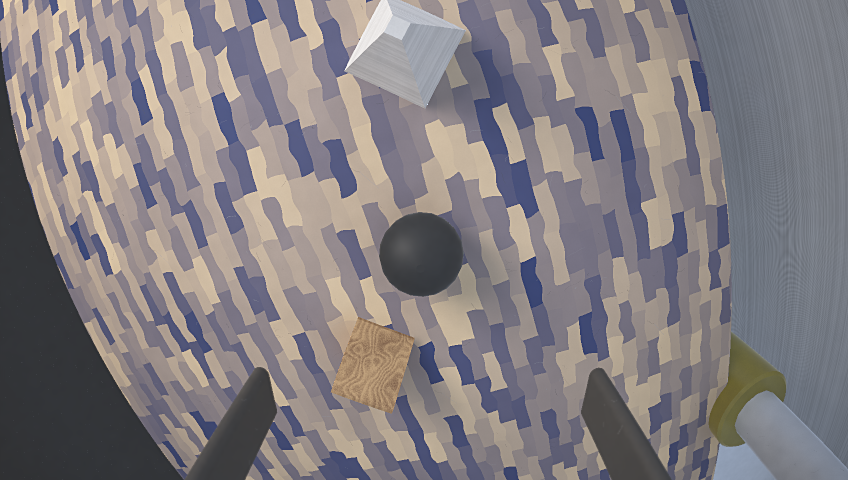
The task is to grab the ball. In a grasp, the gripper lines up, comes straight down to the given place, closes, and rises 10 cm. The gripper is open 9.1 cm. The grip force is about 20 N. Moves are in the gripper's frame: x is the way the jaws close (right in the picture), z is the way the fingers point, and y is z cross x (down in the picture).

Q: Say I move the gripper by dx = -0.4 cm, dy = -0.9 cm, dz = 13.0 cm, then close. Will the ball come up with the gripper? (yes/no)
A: yes

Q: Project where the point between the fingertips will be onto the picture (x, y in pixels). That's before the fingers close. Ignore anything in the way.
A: (422, 241)
